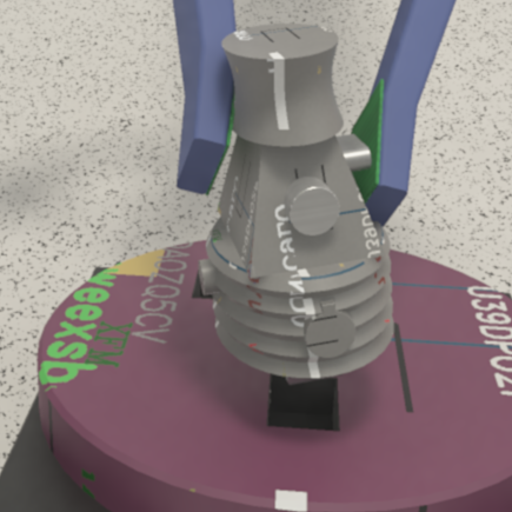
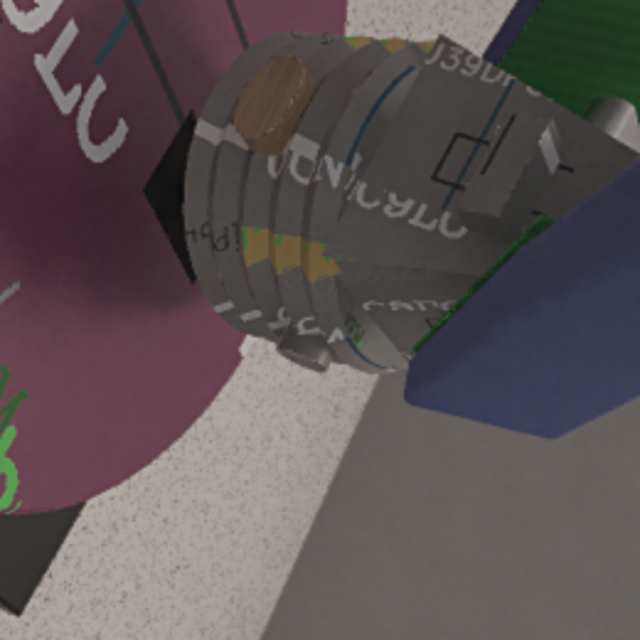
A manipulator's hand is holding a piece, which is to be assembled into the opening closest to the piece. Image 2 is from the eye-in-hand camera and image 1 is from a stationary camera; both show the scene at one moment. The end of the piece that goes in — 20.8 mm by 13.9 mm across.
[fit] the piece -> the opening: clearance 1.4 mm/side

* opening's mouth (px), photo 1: [303, 400]
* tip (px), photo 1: [305, 360]
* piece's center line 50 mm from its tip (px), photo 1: [290, 170]
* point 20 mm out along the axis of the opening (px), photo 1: [308, 329]
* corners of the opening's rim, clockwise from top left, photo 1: [271, 373], [335, 378], [338, 430], [268, 425]
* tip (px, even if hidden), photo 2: [231, 187]
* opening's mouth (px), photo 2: [192, 200]
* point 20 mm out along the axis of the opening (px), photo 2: [296, 208]
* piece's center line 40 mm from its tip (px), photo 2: [462, 234]
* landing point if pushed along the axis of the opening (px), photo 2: [184, 184]
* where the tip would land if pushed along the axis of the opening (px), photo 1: [303, 392]
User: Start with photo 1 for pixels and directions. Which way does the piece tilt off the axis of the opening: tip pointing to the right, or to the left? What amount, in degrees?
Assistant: right, 7.8°
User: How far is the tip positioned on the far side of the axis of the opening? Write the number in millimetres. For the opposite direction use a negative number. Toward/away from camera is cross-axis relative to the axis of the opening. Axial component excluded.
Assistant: 4
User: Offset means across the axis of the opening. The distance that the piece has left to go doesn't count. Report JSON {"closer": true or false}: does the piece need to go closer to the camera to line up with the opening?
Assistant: {"closer": true}
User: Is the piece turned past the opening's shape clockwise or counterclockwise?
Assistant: counterclockwise
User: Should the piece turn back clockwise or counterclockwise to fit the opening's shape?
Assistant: clockwise
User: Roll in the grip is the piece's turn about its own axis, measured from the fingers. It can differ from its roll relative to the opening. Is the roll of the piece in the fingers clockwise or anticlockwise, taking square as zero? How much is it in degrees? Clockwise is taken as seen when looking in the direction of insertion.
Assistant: anticlockwise, 7.6°
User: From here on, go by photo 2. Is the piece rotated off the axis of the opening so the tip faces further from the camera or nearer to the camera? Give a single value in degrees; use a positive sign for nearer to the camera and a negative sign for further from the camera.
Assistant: -5.0
